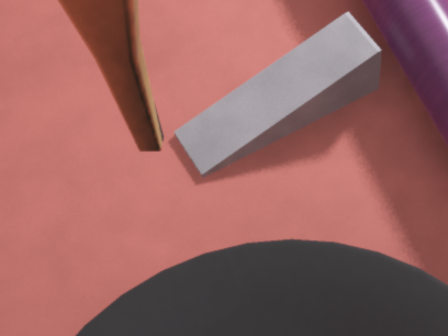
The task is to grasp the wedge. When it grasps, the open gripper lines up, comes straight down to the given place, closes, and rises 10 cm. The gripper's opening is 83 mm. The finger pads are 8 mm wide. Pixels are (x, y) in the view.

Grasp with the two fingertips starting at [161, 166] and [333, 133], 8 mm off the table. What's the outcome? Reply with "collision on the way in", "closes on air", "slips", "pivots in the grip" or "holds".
slips
